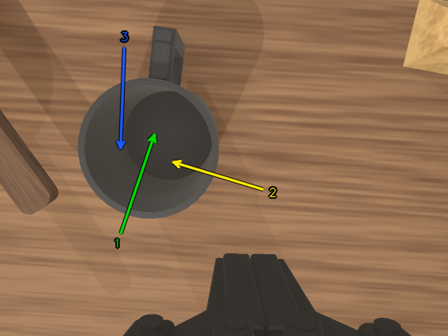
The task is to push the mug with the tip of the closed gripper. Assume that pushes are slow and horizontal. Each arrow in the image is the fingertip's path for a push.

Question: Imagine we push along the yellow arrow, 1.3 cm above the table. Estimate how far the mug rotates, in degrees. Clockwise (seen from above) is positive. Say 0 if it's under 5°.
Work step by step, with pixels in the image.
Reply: The push goes from [262, 189] to [173, 162].
In the image, it goes mostly left.
The center of mass is at [163, 131]. Projected to the push's height, it's at [168, 128].
The push's line passes below the center of mass.
Pushing left, below the center of mass, turns it clockwise.
Answer: 51
